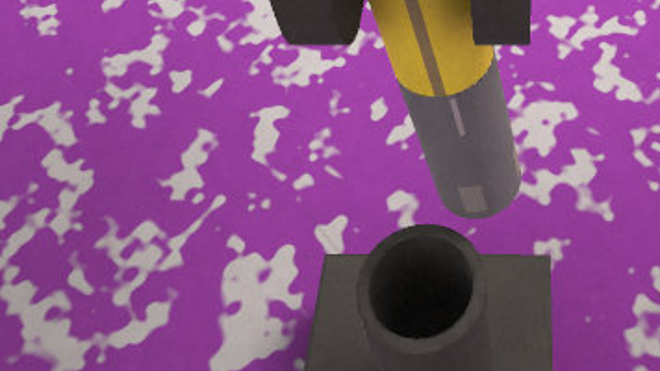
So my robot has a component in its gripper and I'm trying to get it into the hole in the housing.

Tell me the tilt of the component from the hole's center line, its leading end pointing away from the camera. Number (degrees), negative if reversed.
-1

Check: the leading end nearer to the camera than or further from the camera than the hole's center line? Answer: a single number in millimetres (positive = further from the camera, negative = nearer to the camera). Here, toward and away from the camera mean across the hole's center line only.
10.4

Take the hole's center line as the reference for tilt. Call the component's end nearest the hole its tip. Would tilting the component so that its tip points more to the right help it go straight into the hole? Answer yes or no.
no

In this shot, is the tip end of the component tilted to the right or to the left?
It's tilted to the right.

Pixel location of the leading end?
x=479, y=181

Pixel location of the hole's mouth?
x=421, y=283

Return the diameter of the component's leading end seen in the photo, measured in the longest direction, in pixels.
82 px

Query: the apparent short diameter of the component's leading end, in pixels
71 px

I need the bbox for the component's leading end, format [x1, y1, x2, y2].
[439, 145, 519, 219]

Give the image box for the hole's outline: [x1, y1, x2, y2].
[368, 234, 472, 337]

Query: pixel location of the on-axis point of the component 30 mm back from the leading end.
x=434, y=25

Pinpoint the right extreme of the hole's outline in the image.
x=472, y=274

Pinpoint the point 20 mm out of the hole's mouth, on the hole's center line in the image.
x=403, y=197

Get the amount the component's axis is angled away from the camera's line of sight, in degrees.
31°

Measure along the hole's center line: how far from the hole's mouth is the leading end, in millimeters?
2.4 mm

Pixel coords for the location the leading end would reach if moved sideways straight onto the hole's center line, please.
x=419, y=274

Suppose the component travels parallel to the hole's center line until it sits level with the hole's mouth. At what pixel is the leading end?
x=480, y=191
